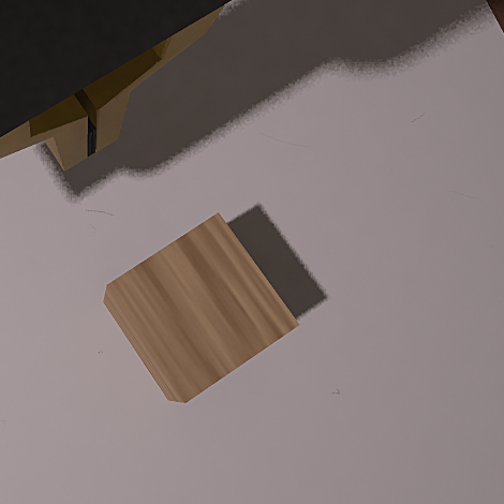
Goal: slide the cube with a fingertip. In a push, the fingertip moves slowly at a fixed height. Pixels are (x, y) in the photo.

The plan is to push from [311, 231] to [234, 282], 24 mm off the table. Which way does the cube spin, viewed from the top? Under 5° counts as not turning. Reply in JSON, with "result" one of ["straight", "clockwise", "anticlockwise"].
{"result": "straight"}
